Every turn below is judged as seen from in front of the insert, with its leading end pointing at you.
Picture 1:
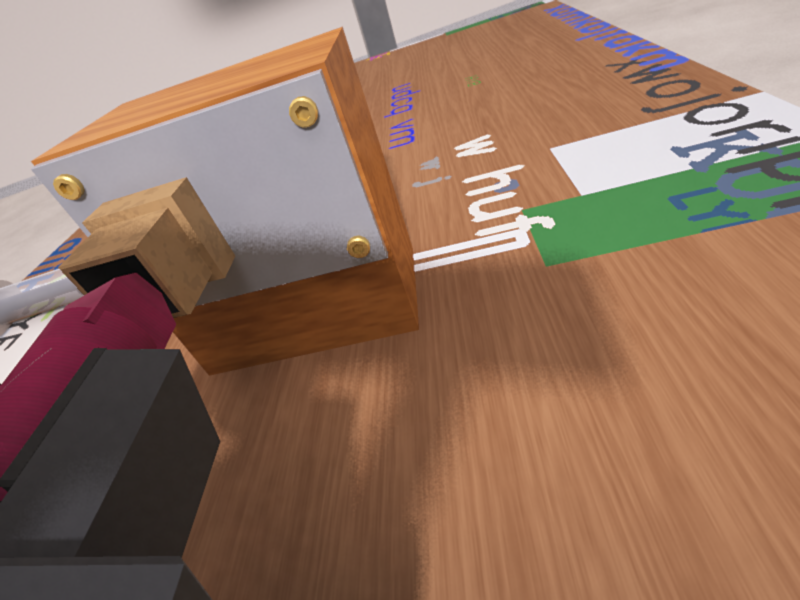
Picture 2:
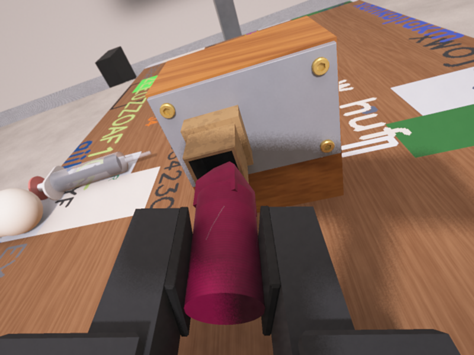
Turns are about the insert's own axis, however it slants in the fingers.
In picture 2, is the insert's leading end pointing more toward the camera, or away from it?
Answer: away

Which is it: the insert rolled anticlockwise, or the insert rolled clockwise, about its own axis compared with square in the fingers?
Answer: clockwise
